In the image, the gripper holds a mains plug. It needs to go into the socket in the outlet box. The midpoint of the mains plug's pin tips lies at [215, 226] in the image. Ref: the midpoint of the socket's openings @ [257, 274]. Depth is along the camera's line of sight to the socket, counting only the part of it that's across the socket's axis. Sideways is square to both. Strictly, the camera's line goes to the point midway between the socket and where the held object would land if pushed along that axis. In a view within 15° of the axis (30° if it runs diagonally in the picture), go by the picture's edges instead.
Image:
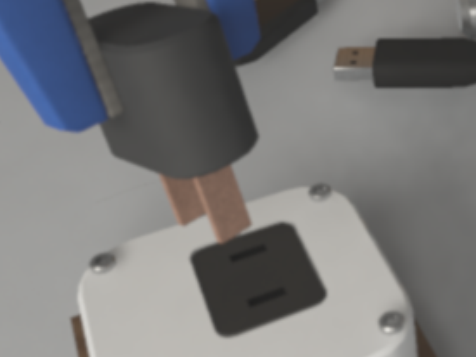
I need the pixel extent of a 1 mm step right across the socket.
5.6
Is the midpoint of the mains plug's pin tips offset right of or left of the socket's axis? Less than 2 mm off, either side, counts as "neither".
Left
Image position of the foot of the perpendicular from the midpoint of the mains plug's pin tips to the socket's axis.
[243, 216]
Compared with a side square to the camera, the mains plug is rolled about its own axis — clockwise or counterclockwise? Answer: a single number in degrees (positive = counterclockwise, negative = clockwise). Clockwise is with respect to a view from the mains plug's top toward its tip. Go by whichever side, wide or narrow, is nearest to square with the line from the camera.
24
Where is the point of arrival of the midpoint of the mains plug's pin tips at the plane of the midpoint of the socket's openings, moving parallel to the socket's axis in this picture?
[230, 284]
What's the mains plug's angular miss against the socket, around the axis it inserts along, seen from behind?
22 degrees counterclockwise
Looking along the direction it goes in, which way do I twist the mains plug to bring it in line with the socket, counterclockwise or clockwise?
Twist it 22° clockwise.
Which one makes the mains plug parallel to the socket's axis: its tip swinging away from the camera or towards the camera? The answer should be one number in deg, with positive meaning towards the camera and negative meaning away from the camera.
-15
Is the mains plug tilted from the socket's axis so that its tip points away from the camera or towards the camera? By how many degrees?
15° towards
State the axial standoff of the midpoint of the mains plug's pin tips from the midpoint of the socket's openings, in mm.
14.8
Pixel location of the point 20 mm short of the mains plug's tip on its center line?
[177, 126]
